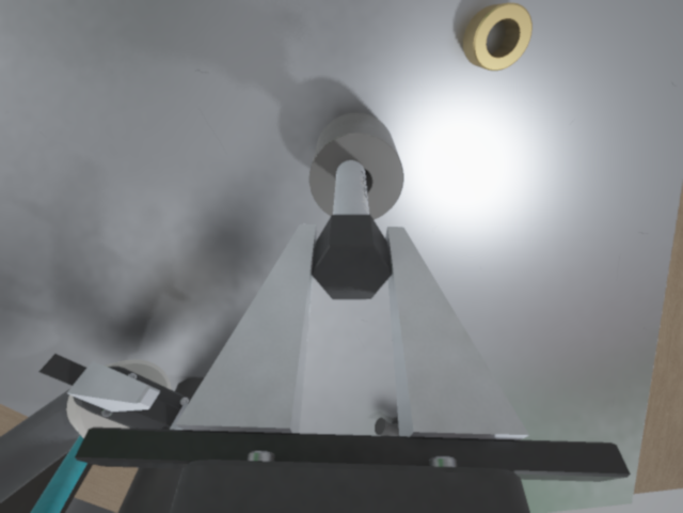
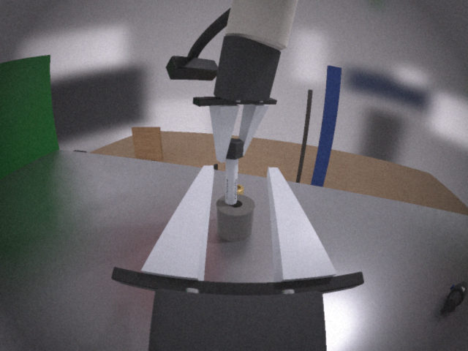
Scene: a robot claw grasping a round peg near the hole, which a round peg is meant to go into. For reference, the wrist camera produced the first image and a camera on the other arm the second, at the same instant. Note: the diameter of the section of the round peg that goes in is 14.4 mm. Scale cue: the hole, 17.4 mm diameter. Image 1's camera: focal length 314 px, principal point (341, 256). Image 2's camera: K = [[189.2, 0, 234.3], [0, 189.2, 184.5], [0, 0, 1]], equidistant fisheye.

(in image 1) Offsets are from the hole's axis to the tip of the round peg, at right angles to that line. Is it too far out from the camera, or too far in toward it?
Too far in toward the camera, 5 mm.
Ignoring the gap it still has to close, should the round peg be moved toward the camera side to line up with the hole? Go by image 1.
No
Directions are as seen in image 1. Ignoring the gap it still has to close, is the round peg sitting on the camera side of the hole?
Yes
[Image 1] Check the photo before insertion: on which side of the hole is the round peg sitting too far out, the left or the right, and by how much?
The left, 3 mm
